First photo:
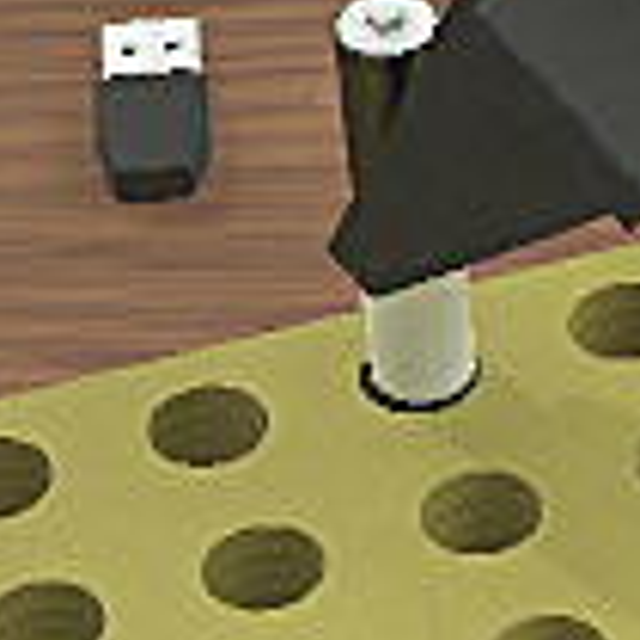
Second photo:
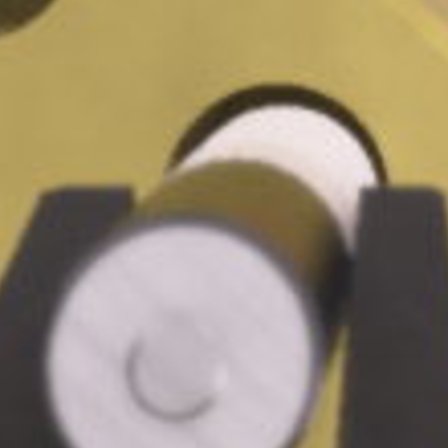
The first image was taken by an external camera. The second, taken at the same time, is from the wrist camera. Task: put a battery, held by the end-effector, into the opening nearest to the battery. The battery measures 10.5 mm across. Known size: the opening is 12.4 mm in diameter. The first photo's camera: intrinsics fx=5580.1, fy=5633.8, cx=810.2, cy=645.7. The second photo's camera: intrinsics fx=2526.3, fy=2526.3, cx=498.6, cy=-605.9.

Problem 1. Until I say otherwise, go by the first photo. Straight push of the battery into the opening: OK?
Yes. It's lined up and straight, so push it straight in.
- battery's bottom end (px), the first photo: (423, 370)
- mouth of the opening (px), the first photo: (419, 373)
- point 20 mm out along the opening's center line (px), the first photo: (403, 219)
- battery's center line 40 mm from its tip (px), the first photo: (389, 56)
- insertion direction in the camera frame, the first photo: [0.03, 0.72, 0.69]
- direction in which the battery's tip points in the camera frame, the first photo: [0.03, 0.72, 0.69]
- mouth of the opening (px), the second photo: (275, 202)
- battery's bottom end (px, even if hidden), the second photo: (282, 207)
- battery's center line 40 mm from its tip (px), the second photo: (193, 342)
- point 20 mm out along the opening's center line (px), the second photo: (238, 257)
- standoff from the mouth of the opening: 0.1 mm
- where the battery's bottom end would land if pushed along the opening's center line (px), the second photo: (282, 206)
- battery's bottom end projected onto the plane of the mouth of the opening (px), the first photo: (423, 372)
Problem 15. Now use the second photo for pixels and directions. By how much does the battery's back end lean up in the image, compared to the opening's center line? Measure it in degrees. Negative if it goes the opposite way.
0
